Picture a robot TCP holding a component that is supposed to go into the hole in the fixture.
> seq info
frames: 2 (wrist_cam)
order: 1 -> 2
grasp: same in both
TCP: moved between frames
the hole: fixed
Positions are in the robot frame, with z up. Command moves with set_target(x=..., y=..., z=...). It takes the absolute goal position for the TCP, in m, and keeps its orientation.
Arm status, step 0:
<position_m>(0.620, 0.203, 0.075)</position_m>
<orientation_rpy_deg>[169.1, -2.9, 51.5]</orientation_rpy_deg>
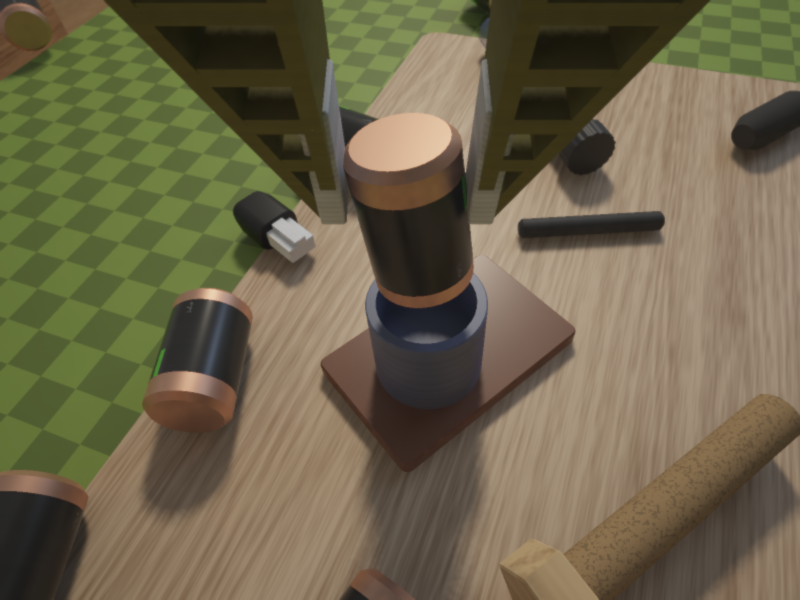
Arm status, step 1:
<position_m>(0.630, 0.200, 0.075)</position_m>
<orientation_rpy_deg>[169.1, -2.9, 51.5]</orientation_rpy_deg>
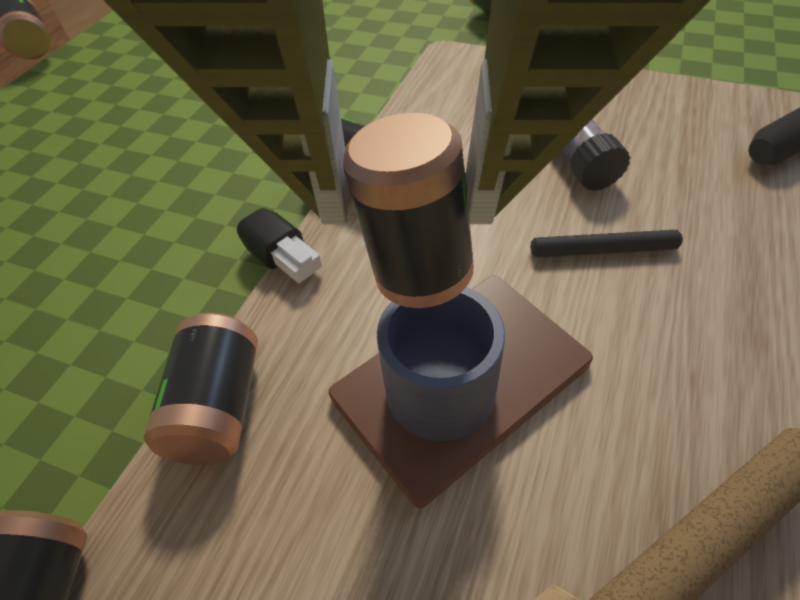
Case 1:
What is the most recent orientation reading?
[169.1, -2.9, 51.5]
